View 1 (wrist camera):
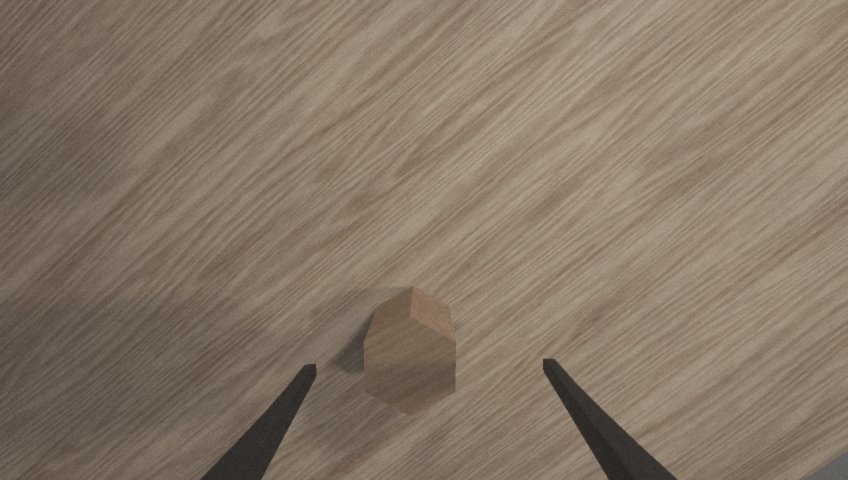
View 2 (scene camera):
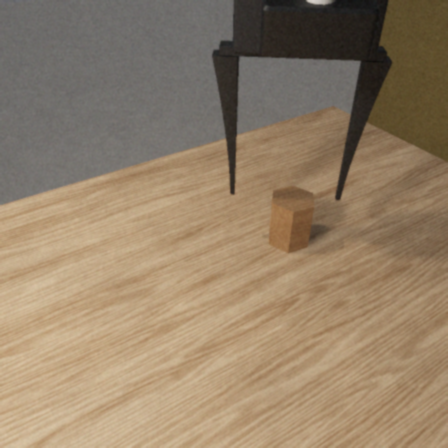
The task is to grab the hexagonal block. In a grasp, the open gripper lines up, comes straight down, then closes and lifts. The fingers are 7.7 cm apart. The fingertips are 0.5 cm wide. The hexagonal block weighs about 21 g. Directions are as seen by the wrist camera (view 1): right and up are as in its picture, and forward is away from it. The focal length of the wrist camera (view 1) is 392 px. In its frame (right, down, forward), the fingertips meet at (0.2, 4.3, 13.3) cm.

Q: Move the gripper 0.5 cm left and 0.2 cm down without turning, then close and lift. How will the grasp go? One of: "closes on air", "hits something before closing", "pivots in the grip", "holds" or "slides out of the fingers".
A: closes on air

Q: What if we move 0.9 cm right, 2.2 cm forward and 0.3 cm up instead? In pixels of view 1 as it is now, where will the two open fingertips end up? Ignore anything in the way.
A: (353, 342) and (548, 337)

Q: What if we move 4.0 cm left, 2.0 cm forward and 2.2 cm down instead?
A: (227, 409) and (424, 404)

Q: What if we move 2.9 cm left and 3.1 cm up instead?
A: (232, 278) and (458, 272)

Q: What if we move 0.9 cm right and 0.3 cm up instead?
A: (343, 361) and (570, 356)

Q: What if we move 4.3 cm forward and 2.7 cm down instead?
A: (342, 398) and (513, 394)

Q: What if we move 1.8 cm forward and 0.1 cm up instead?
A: (328, 351) and (528, 347)
